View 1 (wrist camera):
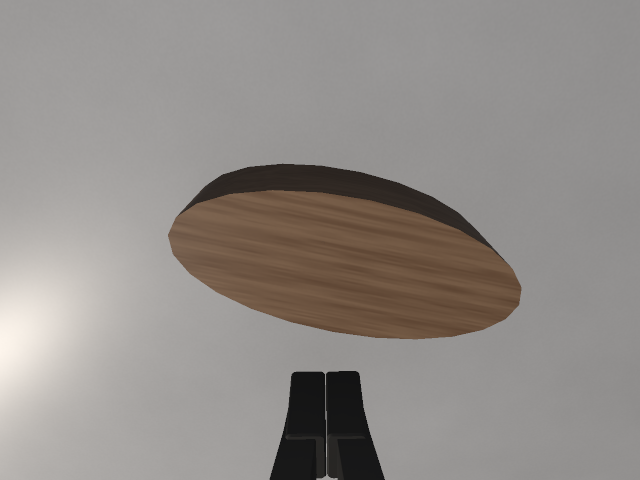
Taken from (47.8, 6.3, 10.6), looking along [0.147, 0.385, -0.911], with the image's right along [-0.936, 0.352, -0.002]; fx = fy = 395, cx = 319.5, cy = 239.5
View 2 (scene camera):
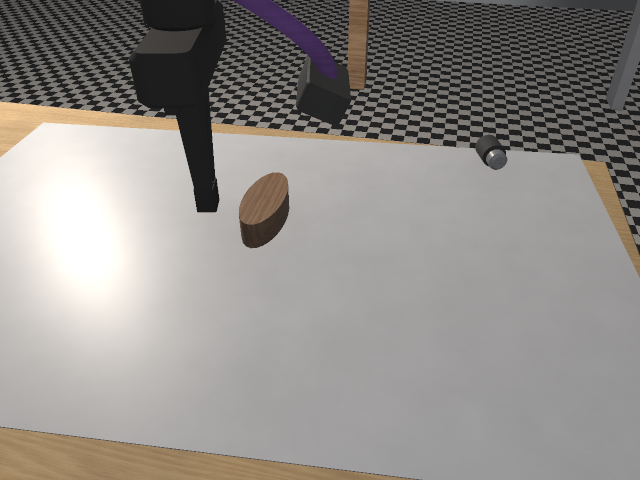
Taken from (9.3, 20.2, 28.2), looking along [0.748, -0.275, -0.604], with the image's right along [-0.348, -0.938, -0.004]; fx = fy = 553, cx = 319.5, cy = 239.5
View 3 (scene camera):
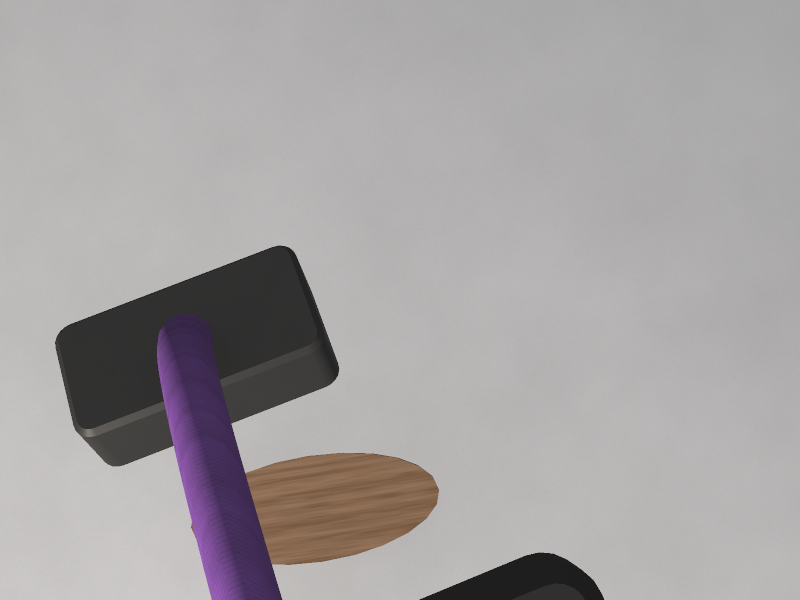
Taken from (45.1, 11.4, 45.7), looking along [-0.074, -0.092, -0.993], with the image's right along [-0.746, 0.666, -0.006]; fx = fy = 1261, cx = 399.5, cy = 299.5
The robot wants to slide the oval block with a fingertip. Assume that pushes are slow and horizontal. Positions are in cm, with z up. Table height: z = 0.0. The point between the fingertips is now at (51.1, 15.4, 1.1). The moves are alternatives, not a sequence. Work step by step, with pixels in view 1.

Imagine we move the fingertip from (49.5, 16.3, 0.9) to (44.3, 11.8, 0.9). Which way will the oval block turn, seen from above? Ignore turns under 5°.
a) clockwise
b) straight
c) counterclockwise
Center of mass: (347, 249)
Path: (380, 394) to (517, 223)
Looking along the push, its line passes 3.7 cm right of the center of mass.
Pushing on the right turns it counterclockwise.
Answer: c

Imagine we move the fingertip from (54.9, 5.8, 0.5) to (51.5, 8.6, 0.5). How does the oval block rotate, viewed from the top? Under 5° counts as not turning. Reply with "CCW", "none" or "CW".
Center of mass: (347, 249)
Path: (53, 149) to (222, 200)
The line of the push goes through the center of mass.
That leaves almost no lever to turn it.
Answer: none
